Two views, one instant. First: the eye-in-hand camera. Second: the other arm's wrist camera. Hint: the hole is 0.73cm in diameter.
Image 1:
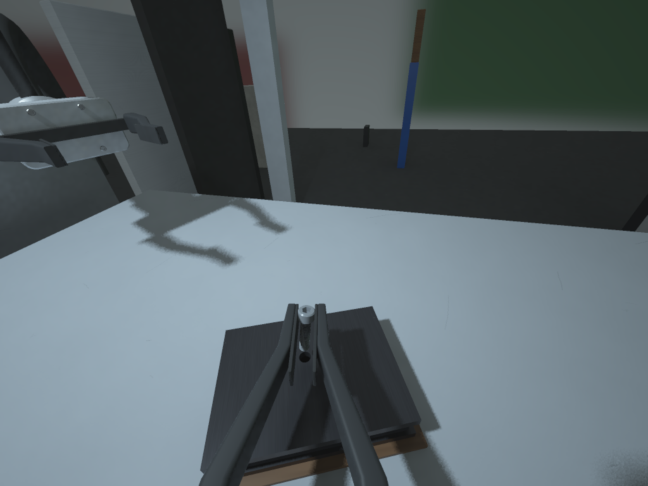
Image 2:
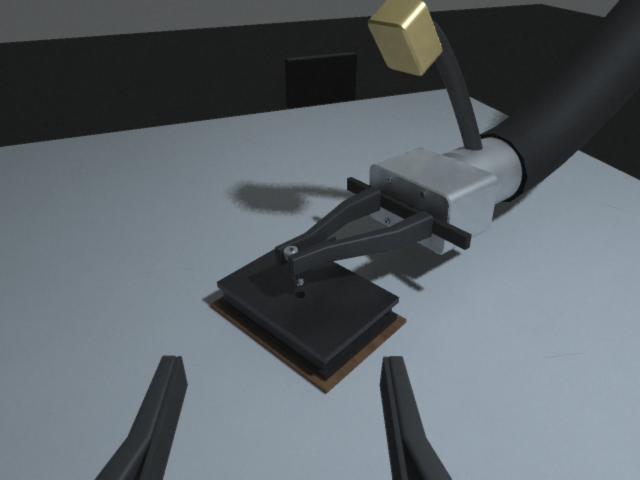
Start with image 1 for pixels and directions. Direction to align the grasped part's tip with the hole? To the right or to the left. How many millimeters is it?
0 mm

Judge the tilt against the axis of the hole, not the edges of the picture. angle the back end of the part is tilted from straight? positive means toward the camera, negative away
-7°

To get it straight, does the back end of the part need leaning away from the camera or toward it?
Toward the camera
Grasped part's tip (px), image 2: (299, 283)
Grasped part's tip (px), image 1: (304, 347)
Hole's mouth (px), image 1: (304, 357)
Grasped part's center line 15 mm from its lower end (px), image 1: (305, 328)

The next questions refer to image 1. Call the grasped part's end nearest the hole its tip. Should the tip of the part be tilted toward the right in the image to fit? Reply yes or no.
yes
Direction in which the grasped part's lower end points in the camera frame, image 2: [0.19, 0.82, 0.54]
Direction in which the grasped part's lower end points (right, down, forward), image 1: [-0.09, 0.89, 0.44]
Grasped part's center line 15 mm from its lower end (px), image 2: (294, 265)

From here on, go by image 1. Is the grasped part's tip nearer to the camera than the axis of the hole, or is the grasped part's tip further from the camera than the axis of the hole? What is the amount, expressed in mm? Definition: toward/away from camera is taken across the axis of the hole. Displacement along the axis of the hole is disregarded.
0 mm
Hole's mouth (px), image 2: (300, 294)
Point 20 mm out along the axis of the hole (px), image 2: (299, 271)
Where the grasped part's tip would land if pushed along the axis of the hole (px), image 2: (299, 294)
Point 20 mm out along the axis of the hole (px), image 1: (301, 336)
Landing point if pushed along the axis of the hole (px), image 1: (305, 356)
